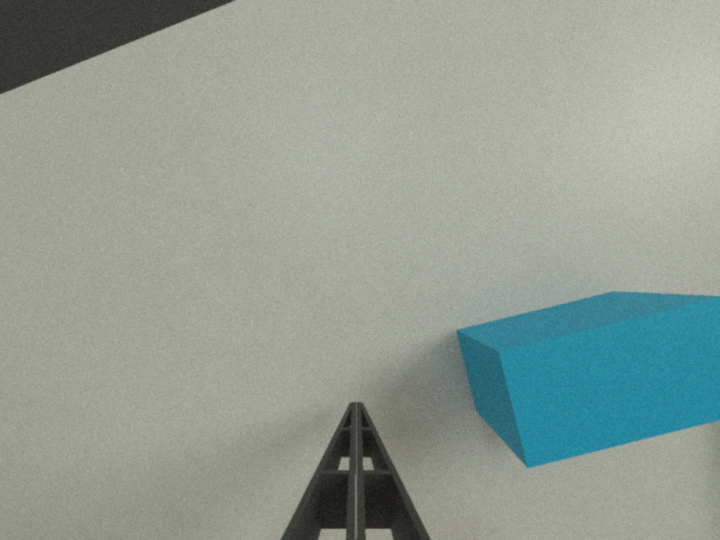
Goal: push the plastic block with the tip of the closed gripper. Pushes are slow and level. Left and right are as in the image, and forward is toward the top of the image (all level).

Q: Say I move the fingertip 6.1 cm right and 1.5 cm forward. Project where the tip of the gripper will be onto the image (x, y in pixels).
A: (509, 371)

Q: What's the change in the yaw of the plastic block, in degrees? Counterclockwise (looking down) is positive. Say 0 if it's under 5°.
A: 0
